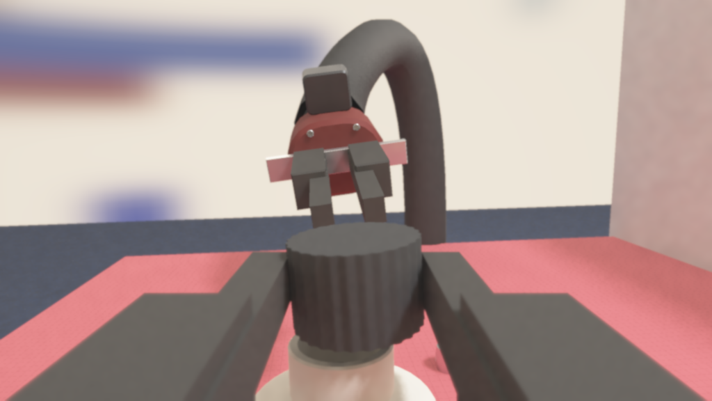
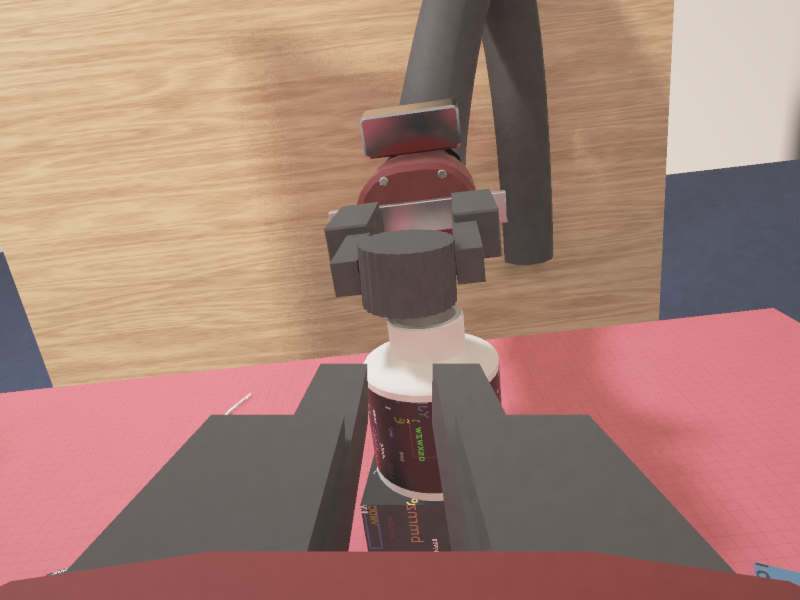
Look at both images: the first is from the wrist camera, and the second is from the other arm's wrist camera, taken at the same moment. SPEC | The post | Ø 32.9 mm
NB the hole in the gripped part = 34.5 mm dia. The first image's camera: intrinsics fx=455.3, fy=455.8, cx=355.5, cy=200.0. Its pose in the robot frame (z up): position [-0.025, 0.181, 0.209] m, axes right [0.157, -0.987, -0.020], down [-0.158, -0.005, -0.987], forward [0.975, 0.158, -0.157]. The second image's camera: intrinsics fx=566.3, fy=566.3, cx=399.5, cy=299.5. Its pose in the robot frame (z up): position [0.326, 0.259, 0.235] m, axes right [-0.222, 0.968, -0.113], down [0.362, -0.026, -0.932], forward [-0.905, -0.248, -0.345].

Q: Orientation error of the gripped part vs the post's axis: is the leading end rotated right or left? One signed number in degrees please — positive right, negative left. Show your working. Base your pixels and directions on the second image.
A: Leading end at (409, 301)
20 mm back along its center line: (406, 256)
If it were straight, that would be at (404, 256)
The difference has a component of 2.3 px right
At about 2.41 px/mm, that's 2.3 / 2.41 = 1.0 mm
Its rear end leans asin(1.0 / 20) = 3° that way, so its leading end points left
So: -3
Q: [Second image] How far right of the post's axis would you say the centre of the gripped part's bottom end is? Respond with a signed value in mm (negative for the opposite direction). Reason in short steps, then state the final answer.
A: Leading end at (409, 301), post at (424, 314)
Gap along the axis ≈ 6.5 mm
Pushed straight on, it lands at (411, 315)
Its miss has a component of 13.4 px left
Scale that way ≈ 2.32 px/mm
Offset = 13.4 / 2.32 = 5.8 mm
So: -5.8
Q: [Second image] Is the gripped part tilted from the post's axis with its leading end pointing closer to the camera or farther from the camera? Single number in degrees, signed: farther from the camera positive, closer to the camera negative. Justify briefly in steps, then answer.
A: Leading end at (409, 301)
20 mm back along its center line: (406, 256)
If it were straight, that would be at (404, 256)
The difference has a component of 0.0 px farther from the camera
At about 0.66 px/mm, that's 0.0 / 0.66 = 0.0 mm
Its rear end leans asin(0.0 / 20) = 0° that way
So: 0
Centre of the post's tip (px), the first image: (340, 340)
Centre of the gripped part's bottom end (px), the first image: (358, 320)
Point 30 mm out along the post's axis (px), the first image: (338, 246)
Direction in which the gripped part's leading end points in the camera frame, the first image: [0.07, 0.98, 0.16]
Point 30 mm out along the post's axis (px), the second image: (417, 247)
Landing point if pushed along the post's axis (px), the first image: (359, 340)
